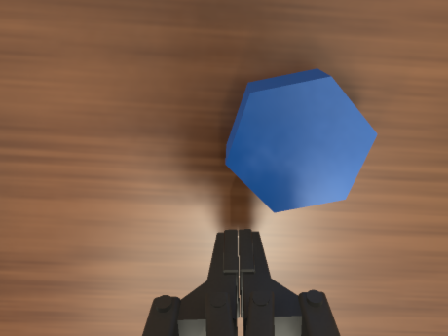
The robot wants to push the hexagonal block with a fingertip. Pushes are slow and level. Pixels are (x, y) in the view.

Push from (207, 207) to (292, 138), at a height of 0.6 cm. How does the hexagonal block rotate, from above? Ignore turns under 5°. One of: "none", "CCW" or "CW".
none
